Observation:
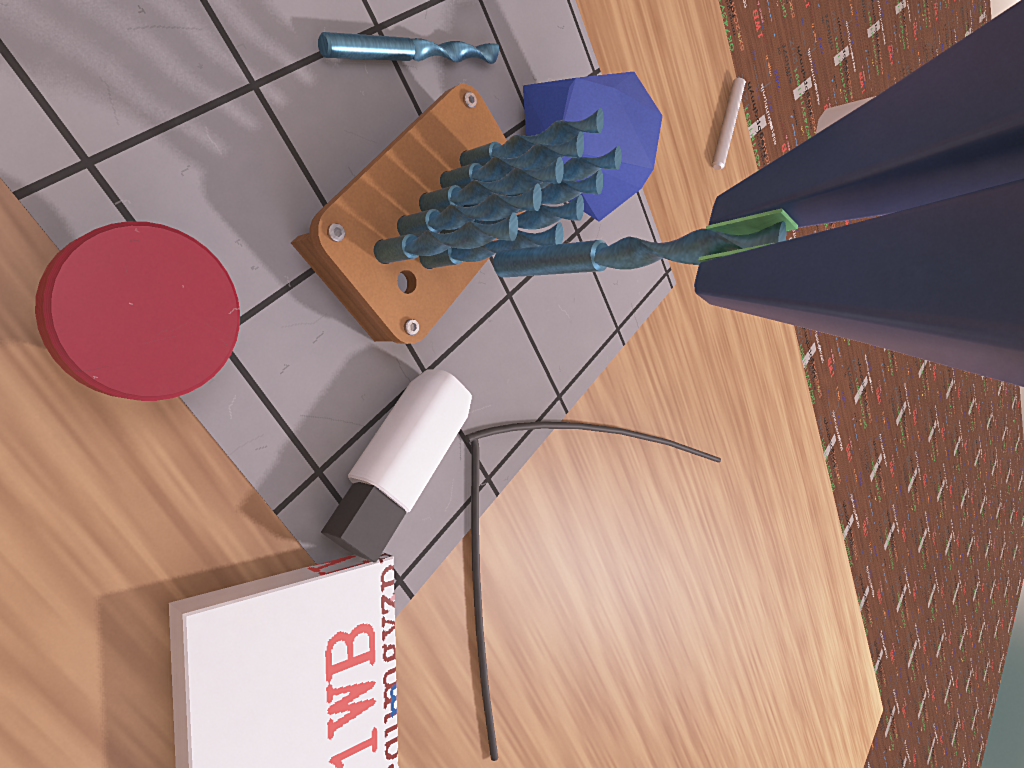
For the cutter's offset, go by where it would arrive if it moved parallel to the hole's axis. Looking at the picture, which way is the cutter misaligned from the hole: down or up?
Up
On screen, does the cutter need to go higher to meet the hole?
No
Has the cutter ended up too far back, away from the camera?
No
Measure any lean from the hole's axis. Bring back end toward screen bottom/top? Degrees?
Toward screen top, 2.1°
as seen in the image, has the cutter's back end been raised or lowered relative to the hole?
it's been lowered.
